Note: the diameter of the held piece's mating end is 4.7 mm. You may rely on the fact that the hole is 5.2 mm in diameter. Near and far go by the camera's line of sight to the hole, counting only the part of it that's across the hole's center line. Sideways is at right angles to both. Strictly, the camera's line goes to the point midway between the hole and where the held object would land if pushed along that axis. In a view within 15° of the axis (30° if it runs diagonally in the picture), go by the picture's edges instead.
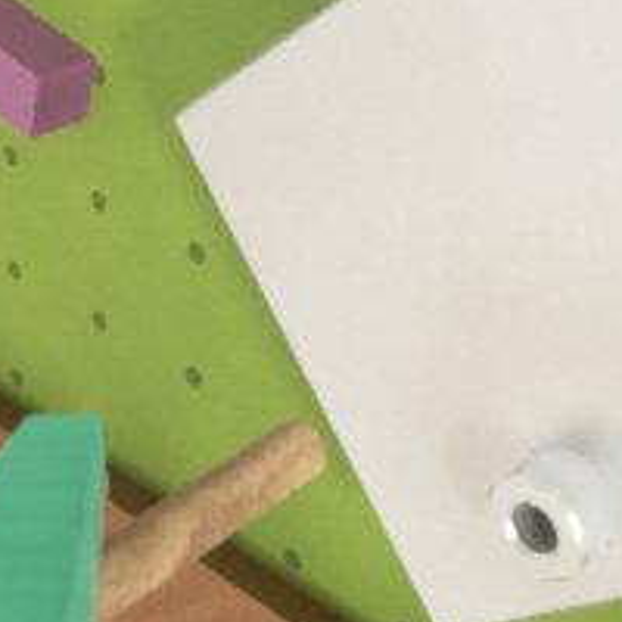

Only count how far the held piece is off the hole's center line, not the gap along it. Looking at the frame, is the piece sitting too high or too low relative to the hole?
Too high
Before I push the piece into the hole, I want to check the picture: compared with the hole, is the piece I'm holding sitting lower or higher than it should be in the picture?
higher
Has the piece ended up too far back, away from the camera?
No
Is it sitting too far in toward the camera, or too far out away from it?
Too far in toward the camera
